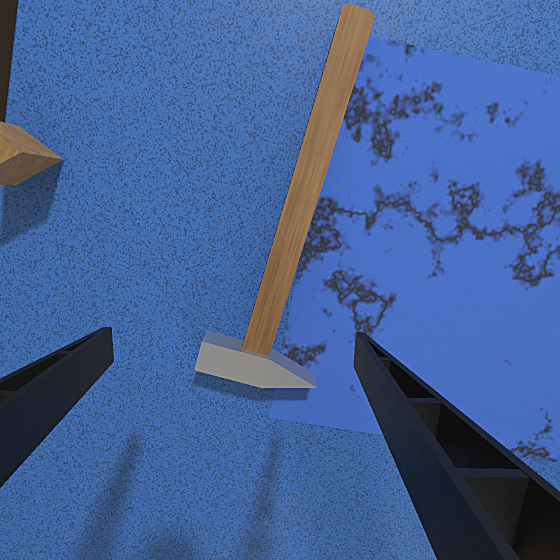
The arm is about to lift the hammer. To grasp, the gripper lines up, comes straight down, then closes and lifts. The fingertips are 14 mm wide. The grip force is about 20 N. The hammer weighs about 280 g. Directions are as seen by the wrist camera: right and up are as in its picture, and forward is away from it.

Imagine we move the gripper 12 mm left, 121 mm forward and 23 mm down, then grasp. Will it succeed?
Yes

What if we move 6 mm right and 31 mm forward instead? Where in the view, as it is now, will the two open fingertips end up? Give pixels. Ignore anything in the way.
[155, 333] and [355, 337]

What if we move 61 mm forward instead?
[161, 325] and [333, 329]
